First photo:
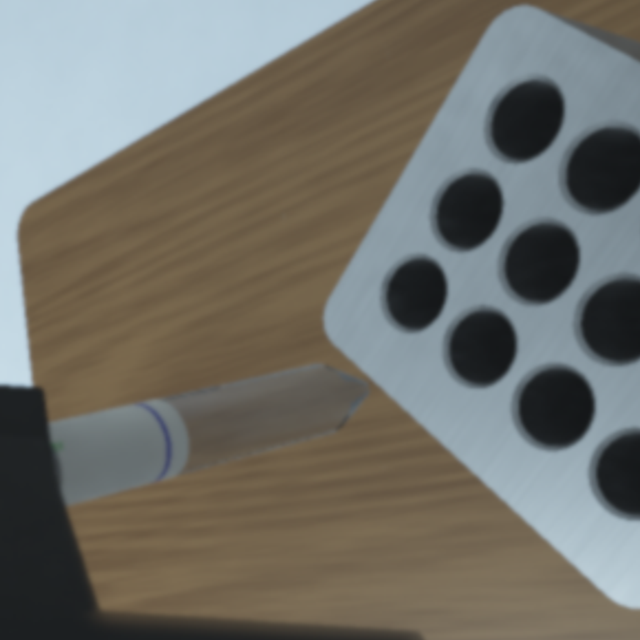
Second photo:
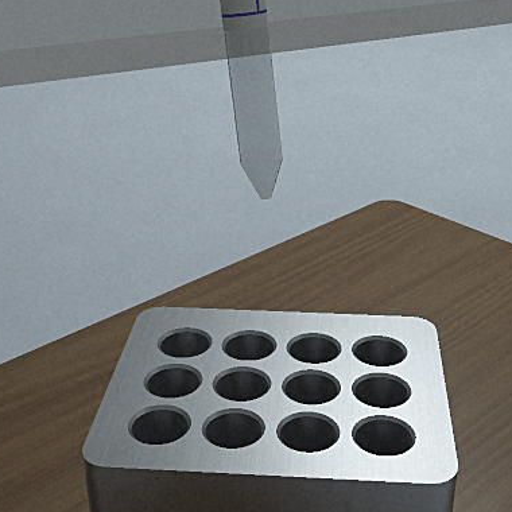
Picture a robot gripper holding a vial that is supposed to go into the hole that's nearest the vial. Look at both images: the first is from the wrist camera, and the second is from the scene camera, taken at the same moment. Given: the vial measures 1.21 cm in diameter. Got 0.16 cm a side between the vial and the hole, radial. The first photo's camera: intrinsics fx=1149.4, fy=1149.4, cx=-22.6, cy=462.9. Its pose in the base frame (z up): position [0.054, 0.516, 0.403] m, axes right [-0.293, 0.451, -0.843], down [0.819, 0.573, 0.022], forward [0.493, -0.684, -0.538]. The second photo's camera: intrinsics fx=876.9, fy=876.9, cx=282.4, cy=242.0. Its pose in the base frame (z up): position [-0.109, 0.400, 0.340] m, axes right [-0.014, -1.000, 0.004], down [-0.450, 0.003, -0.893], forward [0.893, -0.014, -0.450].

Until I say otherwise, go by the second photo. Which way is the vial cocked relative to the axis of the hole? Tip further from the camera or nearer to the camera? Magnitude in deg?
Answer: 8° nearer
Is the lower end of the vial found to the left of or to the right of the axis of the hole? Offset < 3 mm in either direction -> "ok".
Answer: Right
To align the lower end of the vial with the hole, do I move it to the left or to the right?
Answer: Left
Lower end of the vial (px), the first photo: (362, 389)
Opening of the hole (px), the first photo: (552, 407)
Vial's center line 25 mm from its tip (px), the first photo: (263, 413)
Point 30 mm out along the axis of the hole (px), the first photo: (457, 406)
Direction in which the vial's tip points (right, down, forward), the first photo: [0.82, -0.19, 0.54]
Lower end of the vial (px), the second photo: (265, 198)
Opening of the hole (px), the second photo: (249, 345)
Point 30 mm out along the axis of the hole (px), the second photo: (247, 260)
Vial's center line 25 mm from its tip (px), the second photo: (255, 112)
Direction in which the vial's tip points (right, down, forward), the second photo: [0.11, 0.94, 0.33]
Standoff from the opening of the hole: 50 mm
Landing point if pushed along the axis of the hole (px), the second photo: (266, 344)
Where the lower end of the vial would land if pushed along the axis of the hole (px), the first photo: (530, 392)
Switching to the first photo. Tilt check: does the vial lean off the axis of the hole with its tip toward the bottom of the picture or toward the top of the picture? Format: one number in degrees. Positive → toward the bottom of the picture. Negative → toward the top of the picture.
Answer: -10
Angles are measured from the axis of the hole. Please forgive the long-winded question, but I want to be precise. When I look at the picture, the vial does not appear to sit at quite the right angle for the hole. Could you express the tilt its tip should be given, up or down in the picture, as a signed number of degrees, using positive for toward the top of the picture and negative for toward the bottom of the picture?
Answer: -10°
